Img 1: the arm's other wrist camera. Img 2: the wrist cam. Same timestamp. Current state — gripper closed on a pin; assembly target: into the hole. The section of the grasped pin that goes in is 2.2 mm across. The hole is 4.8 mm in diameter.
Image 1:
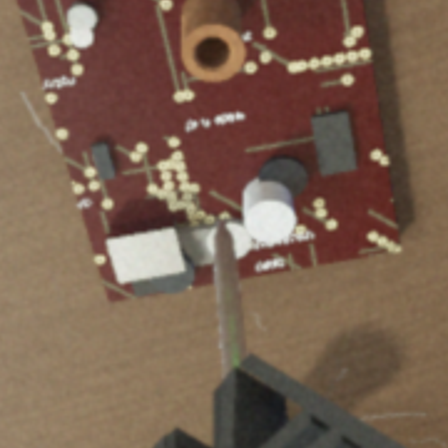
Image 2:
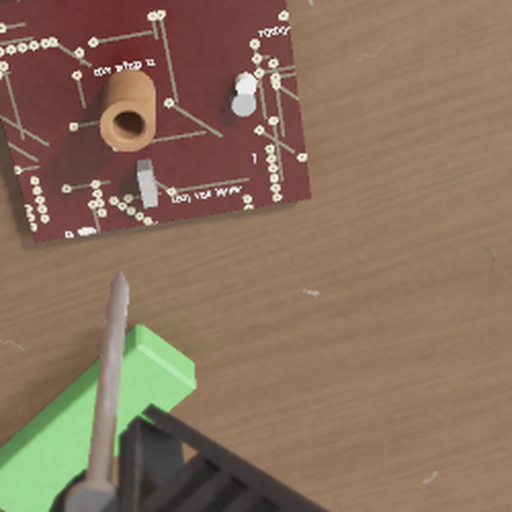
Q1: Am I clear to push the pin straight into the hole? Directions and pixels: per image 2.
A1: Yes. It's lined up and straight, so slide it straight in.
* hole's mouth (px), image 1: (213, 53)
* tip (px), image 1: (221, 219)
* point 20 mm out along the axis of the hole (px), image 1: (217, 125)
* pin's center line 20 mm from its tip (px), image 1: (234, 357)
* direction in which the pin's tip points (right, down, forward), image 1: [-0.05, -0.45, 0.89]
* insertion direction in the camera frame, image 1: [-0.03, -0.43, 0.90]
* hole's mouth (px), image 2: (127, 126)
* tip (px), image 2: (120, 272)
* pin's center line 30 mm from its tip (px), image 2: (100, 460)
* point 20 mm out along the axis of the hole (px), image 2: (124, 189)
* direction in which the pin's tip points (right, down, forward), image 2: [0.05, -0.41, 0.91]
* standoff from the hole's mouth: 39.6 mm
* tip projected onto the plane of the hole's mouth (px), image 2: (127, 127)
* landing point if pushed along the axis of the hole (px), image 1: (213, 52)
